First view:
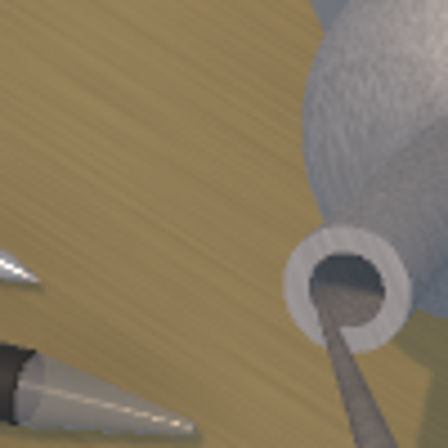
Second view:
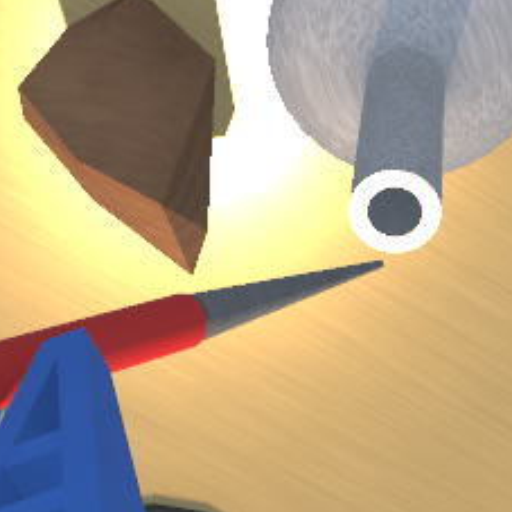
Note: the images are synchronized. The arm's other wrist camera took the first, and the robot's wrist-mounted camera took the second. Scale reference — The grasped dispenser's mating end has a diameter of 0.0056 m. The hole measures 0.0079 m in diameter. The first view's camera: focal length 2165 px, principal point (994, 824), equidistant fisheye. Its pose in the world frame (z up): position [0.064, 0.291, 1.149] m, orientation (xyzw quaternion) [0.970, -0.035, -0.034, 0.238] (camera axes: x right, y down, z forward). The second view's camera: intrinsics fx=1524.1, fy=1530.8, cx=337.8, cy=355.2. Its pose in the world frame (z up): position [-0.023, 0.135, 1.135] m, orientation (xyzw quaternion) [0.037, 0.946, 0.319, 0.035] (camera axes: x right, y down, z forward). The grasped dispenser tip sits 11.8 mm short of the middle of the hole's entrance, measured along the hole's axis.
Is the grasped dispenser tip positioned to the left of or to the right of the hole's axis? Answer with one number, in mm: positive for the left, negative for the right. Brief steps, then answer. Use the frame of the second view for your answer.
Tip at (380, 264), hole at (394, 212)
Gap along the axis ≈ 11.8 mm
Pushed straight in, it lands at (383, 222)
Its miss has a component of 9.8 px to the left
Scale that way ≈ 7.01 px/mm
Offset = 9.8 / 7.01 = 1.4 mm
Answer: 1.4
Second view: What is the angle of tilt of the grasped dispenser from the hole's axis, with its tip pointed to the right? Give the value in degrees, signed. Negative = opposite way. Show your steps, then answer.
Tip at (380, 264)
50 mm back along its center line: (156, 328)
If it were straight, that would be at (358, 492)
The difference has a component of 215.0 px to the left
At about 9.15 px/mm, that's 215.0 / 9.15 = 23.5 mm
Its tail end leans asin(23.5 / 50) = 28° that way, so its tip points to the right
Answer: 28
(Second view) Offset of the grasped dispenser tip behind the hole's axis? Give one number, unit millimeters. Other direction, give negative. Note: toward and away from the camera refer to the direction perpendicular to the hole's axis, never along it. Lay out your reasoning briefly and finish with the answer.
The second view: tip at (380, 264), hole at (394, 212)
The first view: tip at (322, 310), hole at (346, 290)
Let g be the gap along the axis, d the offset away from the second view's camera, and s the offset to the right in the second view
s ≈ -1.4 mm
In the second view it looks 7.2 mm out along the axis: 0.47 g + 0.88 d + 0.01 s = 7.2
In the first view it looks 2.9 mm out along the axis: 0.42 g - 0.65 d + 0.63 s = 2.9
Solving: g = 11.9 mm, d = 1.9 mm
Answer: 1.9
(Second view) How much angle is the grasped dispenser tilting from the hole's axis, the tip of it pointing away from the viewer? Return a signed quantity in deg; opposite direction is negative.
18
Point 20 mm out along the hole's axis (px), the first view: (282, 359)
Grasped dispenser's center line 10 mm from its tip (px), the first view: (346, 370)
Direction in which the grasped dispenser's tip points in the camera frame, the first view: [-0.43, -0.70, 0.56]
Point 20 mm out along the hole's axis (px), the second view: (388, 283)
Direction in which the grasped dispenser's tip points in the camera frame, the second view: [0.51, -0.19, 0.84]
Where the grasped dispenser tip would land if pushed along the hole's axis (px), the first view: (359, 272)
